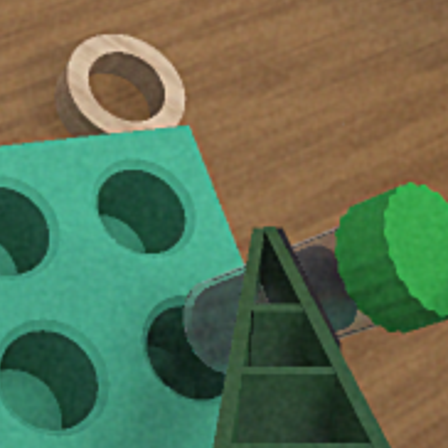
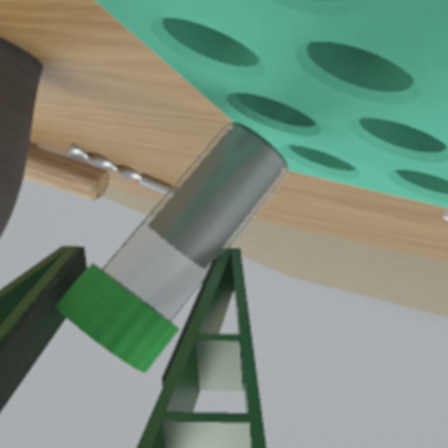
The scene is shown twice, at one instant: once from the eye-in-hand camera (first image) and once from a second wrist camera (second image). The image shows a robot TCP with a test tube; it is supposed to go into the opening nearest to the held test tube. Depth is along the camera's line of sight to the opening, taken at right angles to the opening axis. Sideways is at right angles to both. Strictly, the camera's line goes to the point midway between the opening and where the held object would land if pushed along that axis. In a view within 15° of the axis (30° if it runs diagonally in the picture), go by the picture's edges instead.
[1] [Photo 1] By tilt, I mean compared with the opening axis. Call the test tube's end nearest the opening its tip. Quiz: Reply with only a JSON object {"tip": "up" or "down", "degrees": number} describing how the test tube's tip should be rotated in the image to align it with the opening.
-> {"tip": "down", "degrees": 15}
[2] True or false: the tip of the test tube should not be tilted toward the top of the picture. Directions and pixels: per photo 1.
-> True
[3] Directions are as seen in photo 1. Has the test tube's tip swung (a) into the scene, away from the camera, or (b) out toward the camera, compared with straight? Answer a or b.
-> b
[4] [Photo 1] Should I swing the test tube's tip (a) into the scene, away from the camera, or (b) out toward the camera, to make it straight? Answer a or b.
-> a
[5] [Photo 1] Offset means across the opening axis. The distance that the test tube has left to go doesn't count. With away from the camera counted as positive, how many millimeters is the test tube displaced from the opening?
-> 1.4 mm
